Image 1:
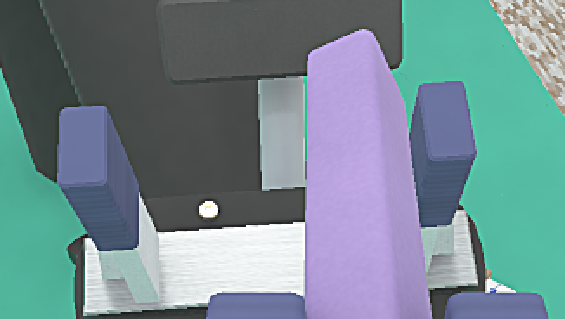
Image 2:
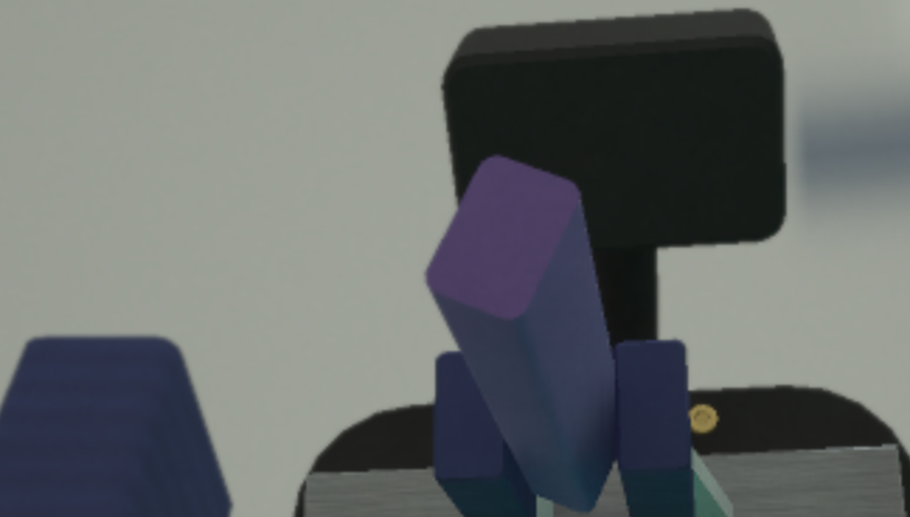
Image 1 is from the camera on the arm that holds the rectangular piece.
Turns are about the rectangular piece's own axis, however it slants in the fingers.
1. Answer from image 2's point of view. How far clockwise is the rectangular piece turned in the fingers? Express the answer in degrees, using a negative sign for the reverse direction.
25
